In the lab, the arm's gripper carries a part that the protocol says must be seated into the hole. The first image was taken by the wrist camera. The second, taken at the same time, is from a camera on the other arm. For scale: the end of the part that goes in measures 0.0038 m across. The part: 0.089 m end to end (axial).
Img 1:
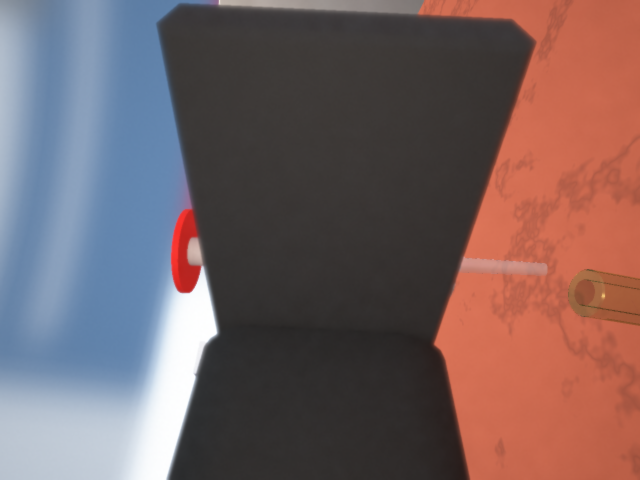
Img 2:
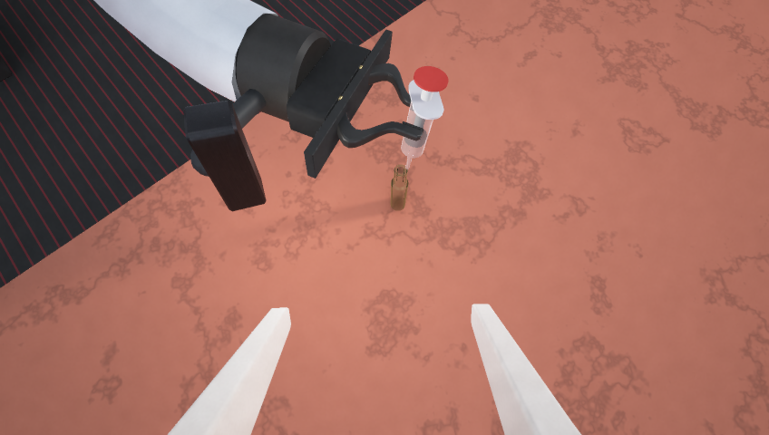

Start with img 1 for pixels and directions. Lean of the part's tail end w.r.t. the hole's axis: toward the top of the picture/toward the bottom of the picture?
down
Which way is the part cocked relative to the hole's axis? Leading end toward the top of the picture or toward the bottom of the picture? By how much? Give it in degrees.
up, 7 deg
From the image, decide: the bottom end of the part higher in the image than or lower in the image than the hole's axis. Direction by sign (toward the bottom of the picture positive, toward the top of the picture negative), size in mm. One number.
-4
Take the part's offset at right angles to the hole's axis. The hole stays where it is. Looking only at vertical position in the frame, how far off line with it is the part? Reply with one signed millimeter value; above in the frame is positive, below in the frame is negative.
+4 mm
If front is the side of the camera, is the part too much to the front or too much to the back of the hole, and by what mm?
Too much to the back, 4 mm.
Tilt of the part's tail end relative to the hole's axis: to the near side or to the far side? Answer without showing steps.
far side
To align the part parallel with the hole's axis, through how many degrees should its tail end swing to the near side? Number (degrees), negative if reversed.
9
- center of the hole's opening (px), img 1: (584, 292)
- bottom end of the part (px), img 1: (544, 269)
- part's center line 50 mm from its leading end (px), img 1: (343, 259)
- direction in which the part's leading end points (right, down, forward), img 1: [1.00, 0.05, -0.01]
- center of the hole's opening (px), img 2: (400, 170)
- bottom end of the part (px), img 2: (407, 167)
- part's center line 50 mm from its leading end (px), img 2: (418, 124)
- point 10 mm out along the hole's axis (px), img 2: (401, 164)
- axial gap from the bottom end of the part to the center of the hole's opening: 9 mm
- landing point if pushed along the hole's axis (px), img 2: (406, 172)
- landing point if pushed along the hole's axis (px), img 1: (575, 275)
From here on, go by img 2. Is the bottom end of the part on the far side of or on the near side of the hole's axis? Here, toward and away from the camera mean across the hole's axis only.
near side
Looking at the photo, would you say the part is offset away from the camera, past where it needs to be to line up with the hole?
No
